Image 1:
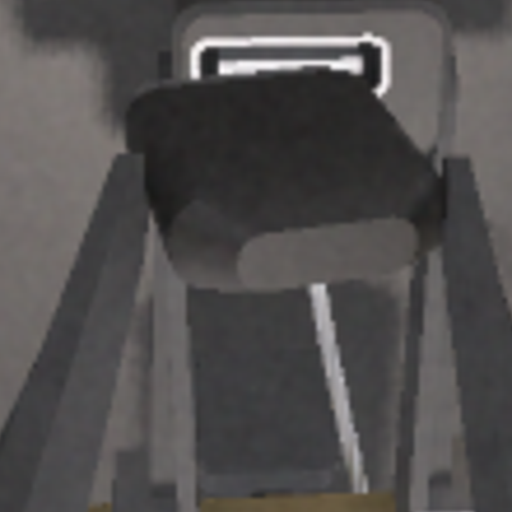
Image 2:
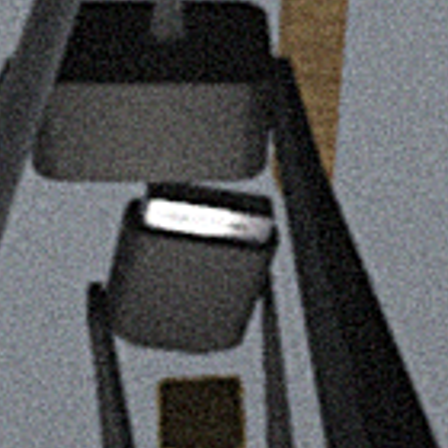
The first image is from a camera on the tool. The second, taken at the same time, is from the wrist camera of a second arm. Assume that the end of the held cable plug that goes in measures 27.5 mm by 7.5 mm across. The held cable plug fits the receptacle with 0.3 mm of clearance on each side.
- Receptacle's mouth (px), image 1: (290, 69)
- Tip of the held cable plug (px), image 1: (237, 97)
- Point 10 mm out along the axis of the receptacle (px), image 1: (294, 94)
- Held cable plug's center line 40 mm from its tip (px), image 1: (315, 232)
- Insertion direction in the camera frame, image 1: [-0.08, -0.47, 0.88]
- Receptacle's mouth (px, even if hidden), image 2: (168, 130)
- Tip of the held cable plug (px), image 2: (210, 197)
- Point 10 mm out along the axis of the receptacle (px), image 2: (168, 170)
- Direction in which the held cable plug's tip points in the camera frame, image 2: [0.20, -0.79, -0.58]
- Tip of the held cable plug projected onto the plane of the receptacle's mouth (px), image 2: (213, 115)
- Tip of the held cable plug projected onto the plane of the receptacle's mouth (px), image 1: (233, 42)

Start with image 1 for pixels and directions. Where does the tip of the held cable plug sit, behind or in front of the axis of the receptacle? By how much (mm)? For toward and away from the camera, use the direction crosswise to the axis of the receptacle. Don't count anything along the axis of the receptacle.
In front, 5 mm

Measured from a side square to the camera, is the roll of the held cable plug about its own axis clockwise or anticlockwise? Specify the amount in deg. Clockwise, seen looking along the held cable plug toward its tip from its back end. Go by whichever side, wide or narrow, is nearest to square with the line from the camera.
Clockwise, 26°

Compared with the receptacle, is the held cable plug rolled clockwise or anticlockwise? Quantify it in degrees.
0°

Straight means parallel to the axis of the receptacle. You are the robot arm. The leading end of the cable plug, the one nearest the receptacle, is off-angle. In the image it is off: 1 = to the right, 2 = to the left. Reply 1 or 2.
2

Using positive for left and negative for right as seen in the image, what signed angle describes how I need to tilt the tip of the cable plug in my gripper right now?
-12°

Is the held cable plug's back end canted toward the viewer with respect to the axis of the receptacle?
No

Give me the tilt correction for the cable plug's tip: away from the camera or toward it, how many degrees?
Away from the camera, 2°

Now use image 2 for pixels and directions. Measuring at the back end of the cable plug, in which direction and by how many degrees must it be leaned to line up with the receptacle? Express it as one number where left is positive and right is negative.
-12°

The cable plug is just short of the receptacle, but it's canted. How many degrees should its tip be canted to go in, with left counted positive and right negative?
+12°
